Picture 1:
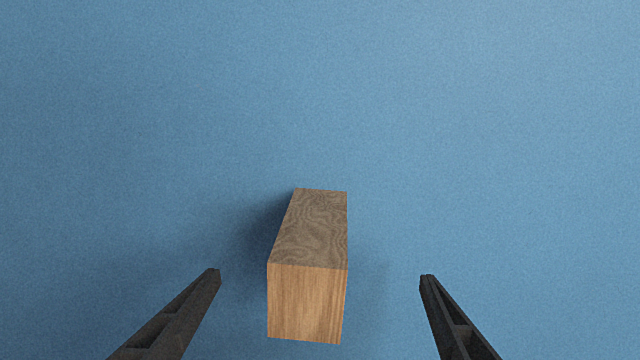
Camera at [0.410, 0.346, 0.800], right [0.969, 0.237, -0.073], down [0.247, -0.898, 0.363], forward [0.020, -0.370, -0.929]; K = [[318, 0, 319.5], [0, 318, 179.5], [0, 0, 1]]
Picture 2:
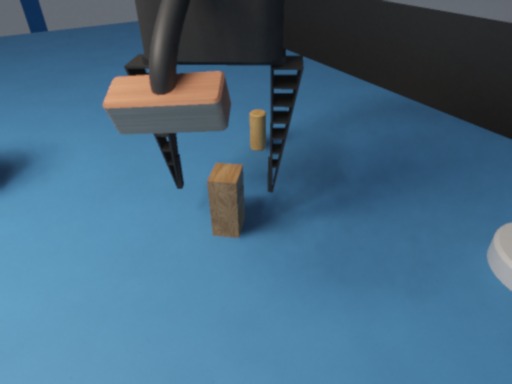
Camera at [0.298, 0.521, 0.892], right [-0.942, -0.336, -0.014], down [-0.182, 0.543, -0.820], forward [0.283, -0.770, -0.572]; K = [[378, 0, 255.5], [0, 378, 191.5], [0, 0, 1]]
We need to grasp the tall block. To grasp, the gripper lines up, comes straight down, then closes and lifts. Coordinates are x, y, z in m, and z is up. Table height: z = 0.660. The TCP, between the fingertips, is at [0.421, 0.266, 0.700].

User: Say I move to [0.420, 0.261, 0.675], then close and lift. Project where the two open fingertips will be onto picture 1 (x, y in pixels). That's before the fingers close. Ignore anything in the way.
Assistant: [236, 249] and [401, 253]

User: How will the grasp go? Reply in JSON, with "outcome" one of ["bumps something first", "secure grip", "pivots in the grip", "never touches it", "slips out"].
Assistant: {"outcome": "secure grip"}

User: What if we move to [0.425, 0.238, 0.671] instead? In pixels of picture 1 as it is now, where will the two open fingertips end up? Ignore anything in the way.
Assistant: [243, 284] and [395, 288]

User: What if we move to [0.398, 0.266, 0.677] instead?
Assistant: [190, 231] and [358, 234]

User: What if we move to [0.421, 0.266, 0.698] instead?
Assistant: [222, 273] and [418, 278]
